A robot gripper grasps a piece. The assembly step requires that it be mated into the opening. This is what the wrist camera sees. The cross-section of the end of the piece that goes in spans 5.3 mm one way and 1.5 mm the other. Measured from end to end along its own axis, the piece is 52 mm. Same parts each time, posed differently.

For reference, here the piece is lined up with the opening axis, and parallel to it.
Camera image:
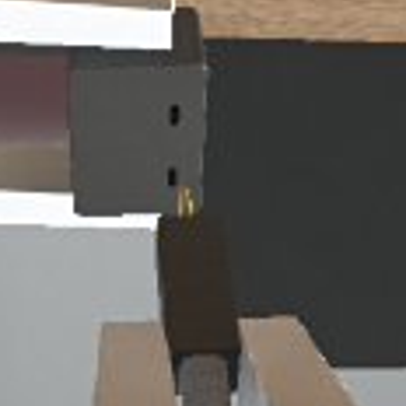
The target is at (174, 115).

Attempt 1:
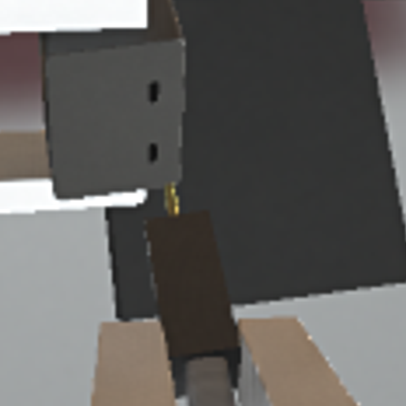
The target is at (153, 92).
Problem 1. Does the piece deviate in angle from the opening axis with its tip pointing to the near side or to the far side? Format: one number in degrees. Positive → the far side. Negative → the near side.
0
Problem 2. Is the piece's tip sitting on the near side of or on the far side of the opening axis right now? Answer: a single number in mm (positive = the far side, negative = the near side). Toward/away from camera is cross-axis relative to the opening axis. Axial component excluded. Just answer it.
+2.4
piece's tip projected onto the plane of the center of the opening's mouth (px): (147, 103)
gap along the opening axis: 20.4 mm

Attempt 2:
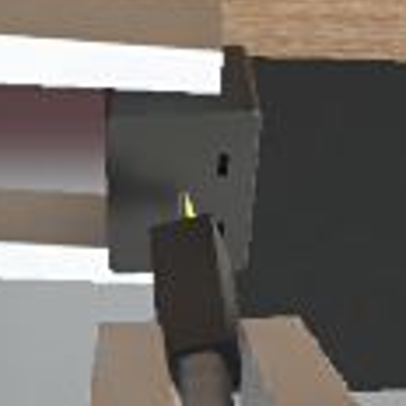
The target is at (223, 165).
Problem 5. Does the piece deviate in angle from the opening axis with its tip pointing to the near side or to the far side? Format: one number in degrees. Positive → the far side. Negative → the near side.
+3
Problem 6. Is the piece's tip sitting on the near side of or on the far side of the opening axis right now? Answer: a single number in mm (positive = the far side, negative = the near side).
+6.3
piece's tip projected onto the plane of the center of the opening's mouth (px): (184, 195)
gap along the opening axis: 1.6 mm

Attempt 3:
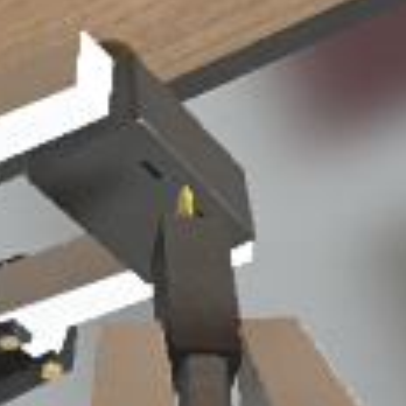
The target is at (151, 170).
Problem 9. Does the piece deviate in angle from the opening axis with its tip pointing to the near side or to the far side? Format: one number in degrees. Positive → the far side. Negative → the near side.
0
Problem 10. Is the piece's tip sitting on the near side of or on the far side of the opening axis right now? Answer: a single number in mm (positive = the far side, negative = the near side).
-3.3
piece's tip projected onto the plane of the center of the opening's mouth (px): (178, 155)
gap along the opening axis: 9.3 mm
